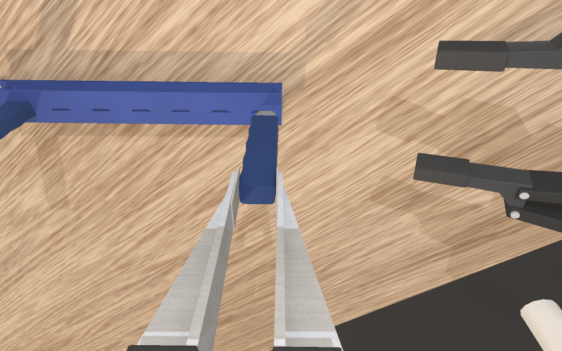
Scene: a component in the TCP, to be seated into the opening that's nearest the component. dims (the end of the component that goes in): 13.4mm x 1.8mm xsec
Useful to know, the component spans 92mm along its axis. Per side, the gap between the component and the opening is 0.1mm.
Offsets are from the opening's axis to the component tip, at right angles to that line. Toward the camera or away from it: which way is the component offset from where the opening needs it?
Toward
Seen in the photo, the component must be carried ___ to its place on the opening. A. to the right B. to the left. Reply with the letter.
B
